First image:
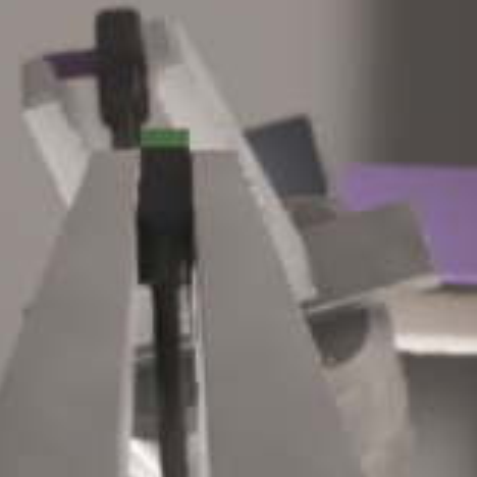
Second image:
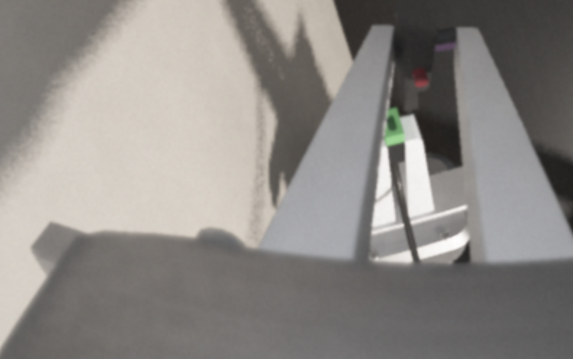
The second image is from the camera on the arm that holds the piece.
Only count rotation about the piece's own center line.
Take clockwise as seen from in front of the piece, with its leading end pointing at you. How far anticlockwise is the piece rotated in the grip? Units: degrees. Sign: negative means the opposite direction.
-15
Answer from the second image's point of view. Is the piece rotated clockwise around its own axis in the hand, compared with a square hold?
no
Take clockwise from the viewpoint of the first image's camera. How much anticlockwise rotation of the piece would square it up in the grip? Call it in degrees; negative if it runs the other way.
15
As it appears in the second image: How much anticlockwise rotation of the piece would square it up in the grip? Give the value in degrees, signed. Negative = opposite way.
-15
